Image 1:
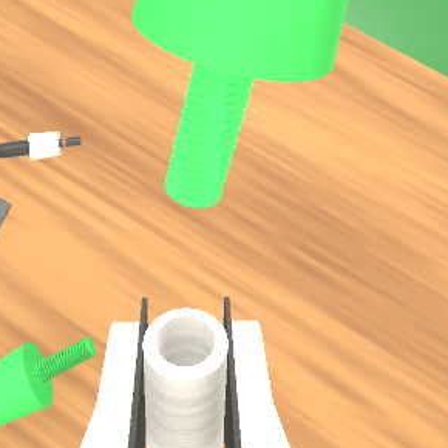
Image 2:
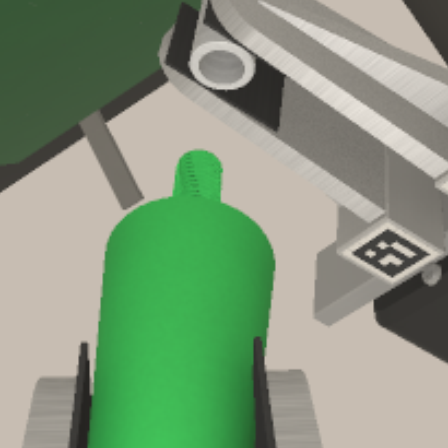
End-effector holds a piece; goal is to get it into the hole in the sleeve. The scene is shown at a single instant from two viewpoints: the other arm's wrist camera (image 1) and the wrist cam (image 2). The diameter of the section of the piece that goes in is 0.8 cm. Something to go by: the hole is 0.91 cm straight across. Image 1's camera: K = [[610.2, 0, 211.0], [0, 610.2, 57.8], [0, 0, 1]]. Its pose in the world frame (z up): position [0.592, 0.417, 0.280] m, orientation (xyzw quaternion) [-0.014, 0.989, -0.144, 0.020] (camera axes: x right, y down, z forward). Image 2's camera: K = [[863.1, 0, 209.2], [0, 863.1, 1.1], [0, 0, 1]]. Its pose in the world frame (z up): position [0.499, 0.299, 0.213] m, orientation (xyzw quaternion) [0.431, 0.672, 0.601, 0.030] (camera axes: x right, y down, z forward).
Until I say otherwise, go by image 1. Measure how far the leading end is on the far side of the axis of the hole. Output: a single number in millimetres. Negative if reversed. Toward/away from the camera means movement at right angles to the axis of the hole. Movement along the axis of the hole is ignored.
1.4

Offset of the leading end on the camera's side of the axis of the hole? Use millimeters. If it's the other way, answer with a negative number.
-1.4

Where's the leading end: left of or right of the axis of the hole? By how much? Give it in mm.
0.7 mm right

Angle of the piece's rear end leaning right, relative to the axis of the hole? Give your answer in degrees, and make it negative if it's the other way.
12

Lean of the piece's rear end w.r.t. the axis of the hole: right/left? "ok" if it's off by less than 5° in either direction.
right

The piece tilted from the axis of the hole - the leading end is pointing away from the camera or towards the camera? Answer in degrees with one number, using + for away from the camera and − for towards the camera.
-4

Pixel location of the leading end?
[192, 191]

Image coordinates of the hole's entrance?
[185, 340]

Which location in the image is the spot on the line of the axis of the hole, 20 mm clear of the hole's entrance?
[186, 238]

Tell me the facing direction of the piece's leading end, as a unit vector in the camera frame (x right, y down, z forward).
[-0.23, 0.91, 0.36]

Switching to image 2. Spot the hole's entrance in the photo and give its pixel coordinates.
[221, 67]

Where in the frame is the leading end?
[199, 167]

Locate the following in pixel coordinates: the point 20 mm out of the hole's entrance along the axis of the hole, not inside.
[208, 143]

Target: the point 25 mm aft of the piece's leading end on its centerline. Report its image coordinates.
[188, 273]

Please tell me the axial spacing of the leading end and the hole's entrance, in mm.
26.9

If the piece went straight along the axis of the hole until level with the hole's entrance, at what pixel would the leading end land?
[218, 62]

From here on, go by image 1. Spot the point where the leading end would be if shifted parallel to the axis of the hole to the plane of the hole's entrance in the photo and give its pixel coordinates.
[190, 332]
